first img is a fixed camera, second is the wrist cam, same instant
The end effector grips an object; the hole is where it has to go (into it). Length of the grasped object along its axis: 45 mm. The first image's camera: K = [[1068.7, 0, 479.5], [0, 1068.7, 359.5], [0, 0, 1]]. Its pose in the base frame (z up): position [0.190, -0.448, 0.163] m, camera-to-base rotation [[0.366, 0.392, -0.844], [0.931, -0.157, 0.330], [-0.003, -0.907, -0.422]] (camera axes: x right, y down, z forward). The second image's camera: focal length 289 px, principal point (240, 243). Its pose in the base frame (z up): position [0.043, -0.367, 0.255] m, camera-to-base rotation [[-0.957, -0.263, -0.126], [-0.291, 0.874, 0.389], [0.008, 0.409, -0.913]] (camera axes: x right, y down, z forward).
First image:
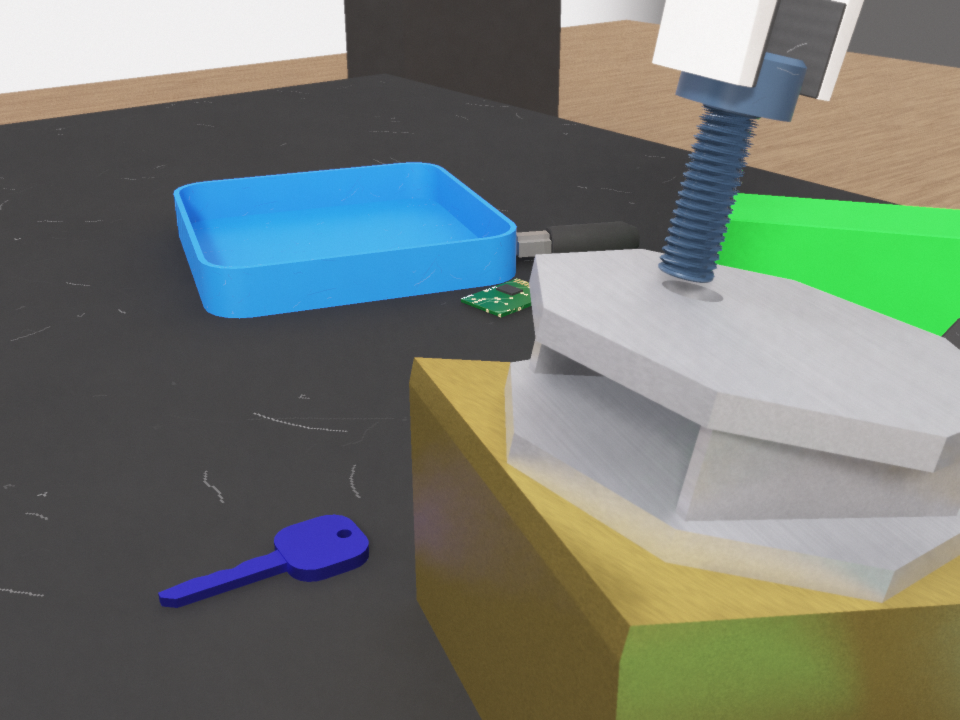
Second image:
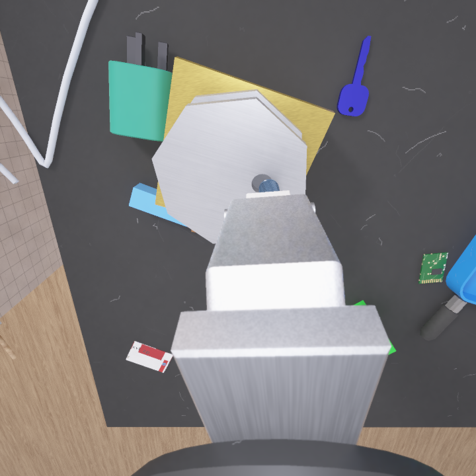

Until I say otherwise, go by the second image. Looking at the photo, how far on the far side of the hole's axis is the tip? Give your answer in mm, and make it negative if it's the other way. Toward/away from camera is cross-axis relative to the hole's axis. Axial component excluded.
1.6
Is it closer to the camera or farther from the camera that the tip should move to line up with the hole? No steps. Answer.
Closer
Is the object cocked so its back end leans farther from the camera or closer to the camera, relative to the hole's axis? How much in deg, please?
Farther, 1.1 degrees
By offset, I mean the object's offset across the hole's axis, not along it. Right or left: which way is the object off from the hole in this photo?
It's off to the right.
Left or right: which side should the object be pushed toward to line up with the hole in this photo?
left
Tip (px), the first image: (684, 274)
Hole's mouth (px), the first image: (692, 291)
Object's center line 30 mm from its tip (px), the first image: (726, 128)
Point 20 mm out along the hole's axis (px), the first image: (720, 194)
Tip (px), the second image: (268, 187)
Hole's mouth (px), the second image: (262, 184)
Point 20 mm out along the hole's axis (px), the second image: (262, 200)
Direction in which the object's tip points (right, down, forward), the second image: [0.05, -0.61, 0.79]
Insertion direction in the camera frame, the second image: [0.06, -0.59, 0.80]
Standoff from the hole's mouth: 2.1 mm
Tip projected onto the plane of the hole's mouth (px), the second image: (268, 186)
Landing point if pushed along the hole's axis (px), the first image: (682, 284)
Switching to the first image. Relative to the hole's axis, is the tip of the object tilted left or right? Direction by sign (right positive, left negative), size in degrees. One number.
-0.2
